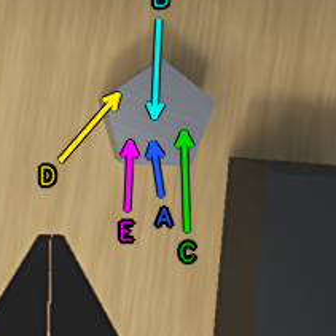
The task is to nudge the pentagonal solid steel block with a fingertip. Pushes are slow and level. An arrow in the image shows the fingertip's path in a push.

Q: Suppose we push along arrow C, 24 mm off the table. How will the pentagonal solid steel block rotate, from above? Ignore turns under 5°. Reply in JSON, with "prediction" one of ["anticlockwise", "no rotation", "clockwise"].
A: {"prediction": "anticlockwise"}
